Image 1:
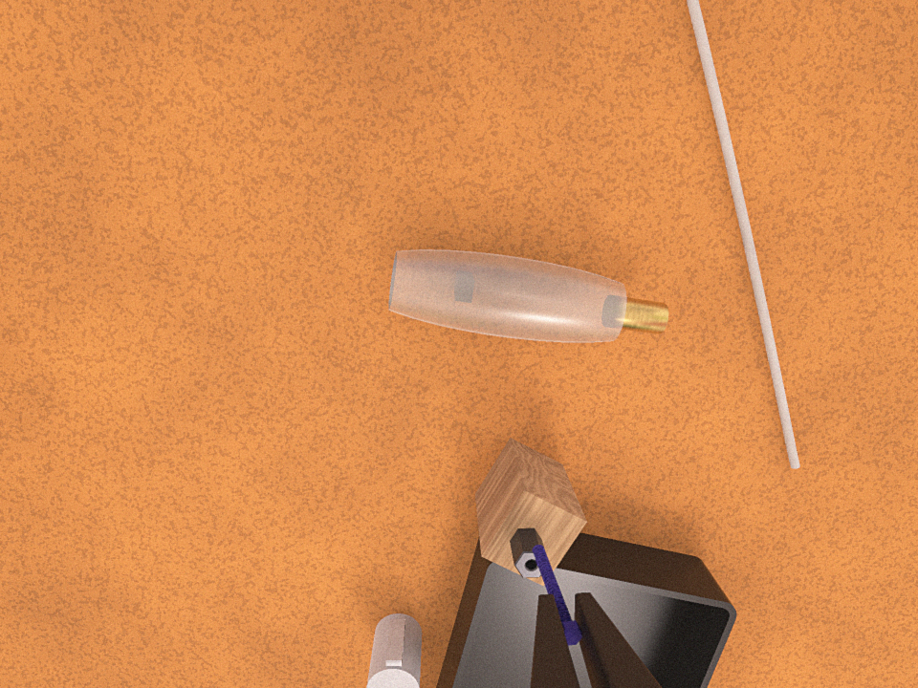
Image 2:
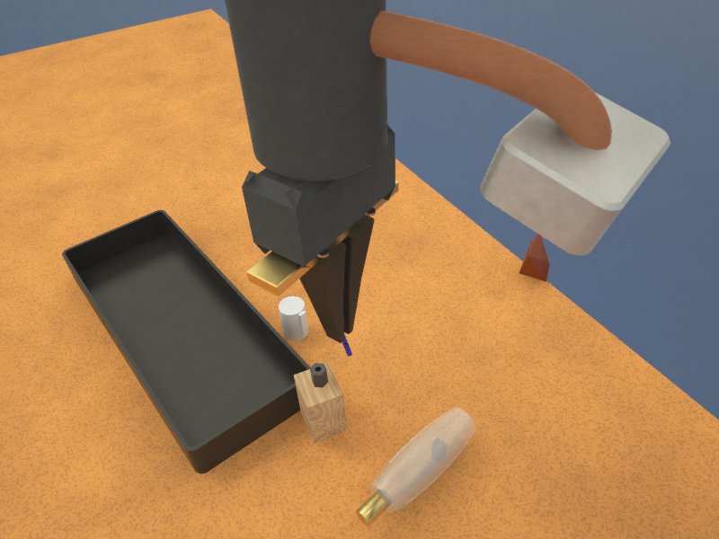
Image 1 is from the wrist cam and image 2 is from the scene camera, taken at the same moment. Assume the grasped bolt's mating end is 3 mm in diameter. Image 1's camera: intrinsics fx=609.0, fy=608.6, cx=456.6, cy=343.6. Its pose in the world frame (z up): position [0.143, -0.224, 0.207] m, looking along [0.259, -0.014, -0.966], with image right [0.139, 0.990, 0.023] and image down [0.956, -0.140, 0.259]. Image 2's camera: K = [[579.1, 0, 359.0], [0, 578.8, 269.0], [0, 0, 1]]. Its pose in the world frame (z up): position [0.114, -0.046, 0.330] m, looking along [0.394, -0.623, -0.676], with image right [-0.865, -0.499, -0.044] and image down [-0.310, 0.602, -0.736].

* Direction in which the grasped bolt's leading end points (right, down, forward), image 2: [0.24, 0.71, 0.66]
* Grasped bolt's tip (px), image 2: [349, 354]
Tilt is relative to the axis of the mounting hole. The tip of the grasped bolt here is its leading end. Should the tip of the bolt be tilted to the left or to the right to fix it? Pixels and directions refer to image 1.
The tip should be tilted to the right.
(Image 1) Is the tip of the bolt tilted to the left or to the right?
The tip is tilted to the left.
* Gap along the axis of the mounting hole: 27.6 mm
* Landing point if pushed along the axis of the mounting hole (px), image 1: [523, 492]
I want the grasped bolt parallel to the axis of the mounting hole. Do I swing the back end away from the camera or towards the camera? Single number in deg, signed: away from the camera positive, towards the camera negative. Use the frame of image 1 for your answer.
-10.1
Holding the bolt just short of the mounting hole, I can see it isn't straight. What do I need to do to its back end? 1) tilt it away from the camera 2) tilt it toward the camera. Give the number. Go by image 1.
2
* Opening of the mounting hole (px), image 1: [531, 565]
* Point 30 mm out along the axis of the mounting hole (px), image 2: [313, 335]
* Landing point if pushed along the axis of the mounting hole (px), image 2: [352, 384]
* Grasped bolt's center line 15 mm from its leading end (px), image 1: [556, 597]
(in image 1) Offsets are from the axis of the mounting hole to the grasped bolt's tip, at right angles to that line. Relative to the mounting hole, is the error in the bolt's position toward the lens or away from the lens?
Toward the lens
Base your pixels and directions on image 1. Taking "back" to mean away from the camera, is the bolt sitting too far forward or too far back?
too far forward
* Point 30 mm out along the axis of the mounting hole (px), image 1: [548, 639]
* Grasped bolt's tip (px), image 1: [538, 549]
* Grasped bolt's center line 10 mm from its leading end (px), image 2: [345, 342]
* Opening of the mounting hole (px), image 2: [318, 368]
